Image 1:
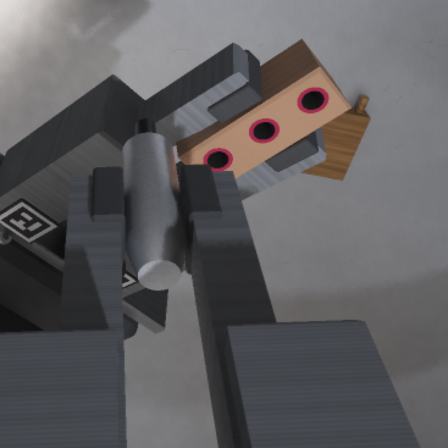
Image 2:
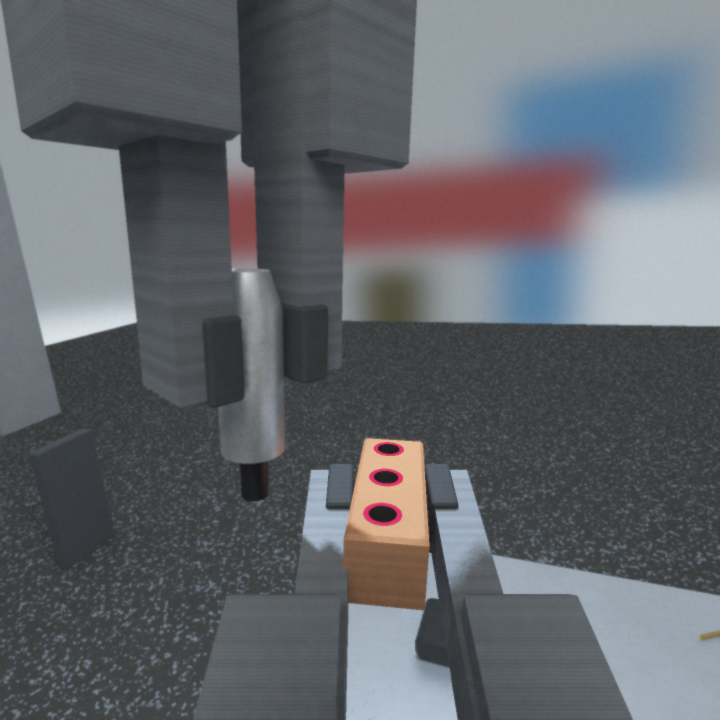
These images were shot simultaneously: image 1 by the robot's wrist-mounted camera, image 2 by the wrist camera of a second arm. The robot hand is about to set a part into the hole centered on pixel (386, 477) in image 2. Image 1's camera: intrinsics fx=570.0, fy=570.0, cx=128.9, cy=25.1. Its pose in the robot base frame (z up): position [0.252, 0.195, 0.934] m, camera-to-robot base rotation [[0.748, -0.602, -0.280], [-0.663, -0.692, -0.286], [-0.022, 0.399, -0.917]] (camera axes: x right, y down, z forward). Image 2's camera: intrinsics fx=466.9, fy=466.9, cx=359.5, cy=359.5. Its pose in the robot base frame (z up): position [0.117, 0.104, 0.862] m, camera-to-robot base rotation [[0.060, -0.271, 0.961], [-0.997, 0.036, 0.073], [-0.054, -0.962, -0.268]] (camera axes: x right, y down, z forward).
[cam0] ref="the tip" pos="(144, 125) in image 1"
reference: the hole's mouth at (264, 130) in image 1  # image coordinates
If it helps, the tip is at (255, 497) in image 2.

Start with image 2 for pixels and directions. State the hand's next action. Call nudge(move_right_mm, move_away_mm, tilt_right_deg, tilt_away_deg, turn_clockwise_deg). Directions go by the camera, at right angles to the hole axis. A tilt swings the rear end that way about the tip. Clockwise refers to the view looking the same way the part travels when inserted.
nudge(28.9, 16.6, 0, 0, 0)
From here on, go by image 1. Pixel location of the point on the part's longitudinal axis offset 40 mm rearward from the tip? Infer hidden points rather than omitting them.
(157, 251)
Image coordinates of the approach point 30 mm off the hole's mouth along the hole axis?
(296, 213)
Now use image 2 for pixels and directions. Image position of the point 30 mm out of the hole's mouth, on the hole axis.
(391, 359)
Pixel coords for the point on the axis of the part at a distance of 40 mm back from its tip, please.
(247, 301)
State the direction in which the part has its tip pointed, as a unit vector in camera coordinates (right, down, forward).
[-0.03, 0.96, 0.27]
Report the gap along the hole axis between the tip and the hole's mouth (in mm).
5.4 mm
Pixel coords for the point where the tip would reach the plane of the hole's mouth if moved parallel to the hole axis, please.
(256, 520)
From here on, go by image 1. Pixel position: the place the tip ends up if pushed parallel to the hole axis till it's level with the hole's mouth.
(143, 113)
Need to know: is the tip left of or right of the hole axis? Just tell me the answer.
Left
